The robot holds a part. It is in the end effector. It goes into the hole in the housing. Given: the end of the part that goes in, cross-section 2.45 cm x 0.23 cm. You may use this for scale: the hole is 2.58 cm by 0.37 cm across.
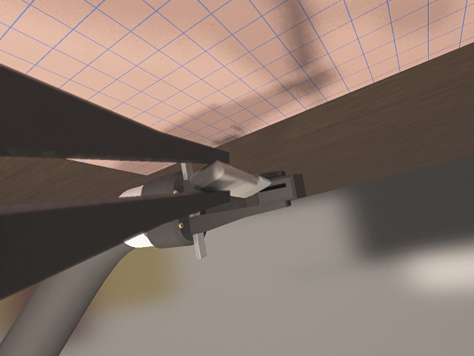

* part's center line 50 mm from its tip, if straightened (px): (224,193)
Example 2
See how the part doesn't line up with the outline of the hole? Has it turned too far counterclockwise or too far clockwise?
counterclockwise
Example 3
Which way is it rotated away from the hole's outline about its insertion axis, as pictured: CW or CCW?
CCW
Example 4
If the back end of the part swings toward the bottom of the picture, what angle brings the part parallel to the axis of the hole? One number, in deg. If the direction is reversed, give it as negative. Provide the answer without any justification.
+6
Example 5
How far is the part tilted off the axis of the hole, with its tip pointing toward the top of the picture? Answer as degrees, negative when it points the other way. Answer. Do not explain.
-6
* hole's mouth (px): (272,187)
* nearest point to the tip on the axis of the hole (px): (263,188)
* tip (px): (259,190)
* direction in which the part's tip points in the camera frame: [0.34, 0.10, 0.94]
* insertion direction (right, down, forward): [0.53, -0.02, 0.85]
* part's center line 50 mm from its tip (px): (239,184)
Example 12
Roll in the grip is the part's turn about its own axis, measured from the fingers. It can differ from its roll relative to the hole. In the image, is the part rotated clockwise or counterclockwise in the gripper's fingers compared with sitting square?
counterclockwise
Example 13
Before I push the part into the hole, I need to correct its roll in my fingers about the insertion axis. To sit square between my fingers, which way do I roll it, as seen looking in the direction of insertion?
Clockwise
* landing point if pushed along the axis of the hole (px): (268,189)
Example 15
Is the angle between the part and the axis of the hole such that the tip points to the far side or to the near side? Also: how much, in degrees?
far side, 13°
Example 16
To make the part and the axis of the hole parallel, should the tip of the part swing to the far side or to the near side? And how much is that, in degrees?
near side, 13°
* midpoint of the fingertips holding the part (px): (223,177)
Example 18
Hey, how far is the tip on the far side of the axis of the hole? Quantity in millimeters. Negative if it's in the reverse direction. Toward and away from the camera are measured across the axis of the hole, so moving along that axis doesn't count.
+3.8
